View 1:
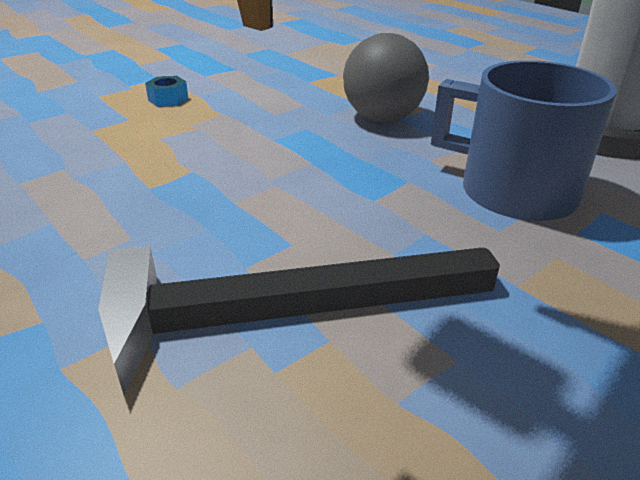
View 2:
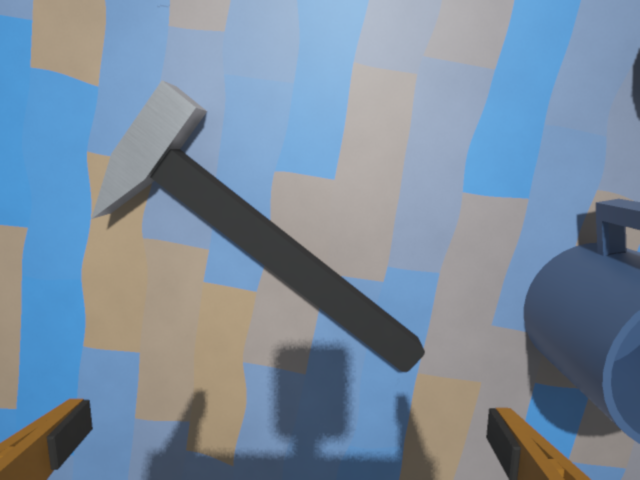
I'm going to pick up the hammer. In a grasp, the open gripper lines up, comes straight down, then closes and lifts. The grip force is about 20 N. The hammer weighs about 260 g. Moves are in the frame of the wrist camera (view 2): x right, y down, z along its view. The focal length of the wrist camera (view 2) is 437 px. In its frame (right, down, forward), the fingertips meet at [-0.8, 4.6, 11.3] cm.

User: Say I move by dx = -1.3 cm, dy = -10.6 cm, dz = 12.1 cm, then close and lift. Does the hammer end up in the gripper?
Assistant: No
